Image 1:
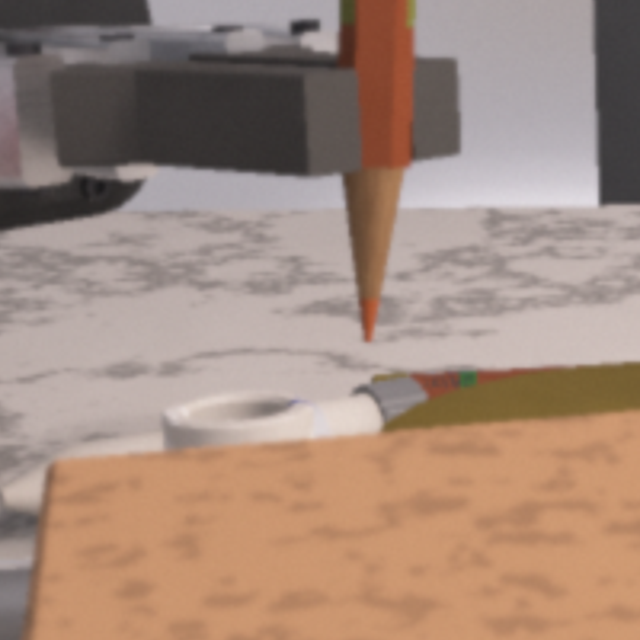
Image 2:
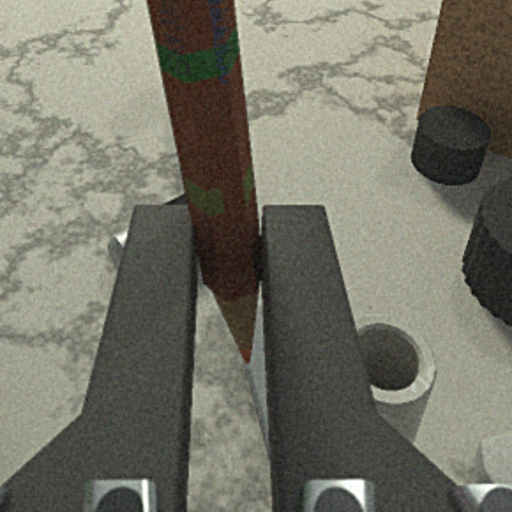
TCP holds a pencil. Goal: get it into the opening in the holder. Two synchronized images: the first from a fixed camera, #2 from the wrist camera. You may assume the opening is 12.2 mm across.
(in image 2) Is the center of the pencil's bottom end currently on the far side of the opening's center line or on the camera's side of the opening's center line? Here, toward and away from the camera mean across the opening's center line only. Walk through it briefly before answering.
Image 2: bottom at (247, 361), opening at (385, 356)
Image 1: bottom at (367, 341), opening at (237, 407)
Let g be the gap along the axis, d the offset away from image 2's camera, and s the offset to the right in image 2
s ≈ -23.7 mm
In image 2 it looks -8.7 mm out along the axis: 0.56 g + 0.82 d + 0.14 s = -8.7
In image 1 it looks 7.5 mm out along the axis: 0.97 g - 0.21 d - 0.1 s = 7.5
Solving: g = 3.4 mm, d = -8.9 mm
=> Camera's side

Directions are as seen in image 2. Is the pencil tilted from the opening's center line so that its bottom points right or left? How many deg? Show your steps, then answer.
Bottom at (247, 361)
50 mm back along its center line: (213, 140)
If it were straight, that would be at (253, 141)
The difference has a component of 39.8 px left
At about 7.65 px/mm, that's 39.8 / 7.65 = 5.2 mm
Its top leans asin(5.2 / 50) = 6° that way, so its bottom points right
=> 6° right
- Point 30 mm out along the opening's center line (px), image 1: (220, 162)
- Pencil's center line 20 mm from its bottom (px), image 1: (372, 189)
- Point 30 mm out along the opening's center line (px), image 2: (413, 245)
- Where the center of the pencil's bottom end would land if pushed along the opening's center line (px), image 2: (247, 371)
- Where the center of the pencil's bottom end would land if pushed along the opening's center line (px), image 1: (369, 365)

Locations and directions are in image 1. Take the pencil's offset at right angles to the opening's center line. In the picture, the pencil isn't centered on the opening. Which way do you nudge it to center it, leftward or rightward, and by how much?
Leftward, 16.7 mm

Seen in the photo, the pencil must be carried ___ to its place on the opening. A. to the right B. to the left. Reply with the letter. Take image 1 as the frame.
B

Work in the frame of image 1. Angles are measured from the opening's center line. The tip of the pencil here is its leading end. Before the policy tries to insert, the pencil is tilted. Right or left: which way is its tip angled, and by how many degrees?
Left, 5 degrees

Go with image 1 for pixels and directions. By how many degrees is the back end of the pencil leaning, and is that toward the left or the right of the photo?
5°, toward the right.
